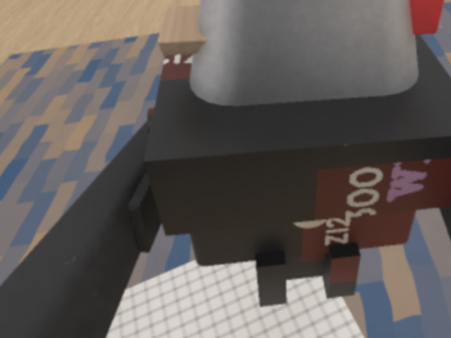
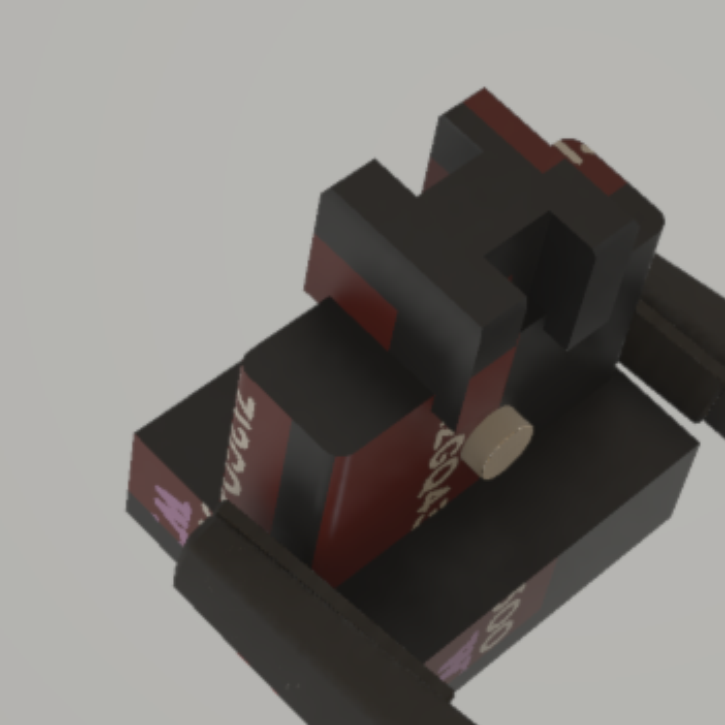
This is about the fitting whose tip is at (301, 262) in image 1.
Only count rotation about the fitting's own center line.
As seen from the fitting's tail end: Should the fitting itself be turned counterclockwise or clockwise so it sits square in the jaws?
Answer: Clockwise

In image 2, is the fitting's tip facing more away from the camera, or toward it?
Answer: Toward

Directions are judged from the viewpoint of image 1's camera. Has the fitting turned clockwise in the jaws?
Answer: No

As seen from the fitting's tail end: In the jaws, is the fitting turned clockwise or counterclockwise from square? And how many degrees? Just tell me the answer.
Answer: Counterclockwise, 9°
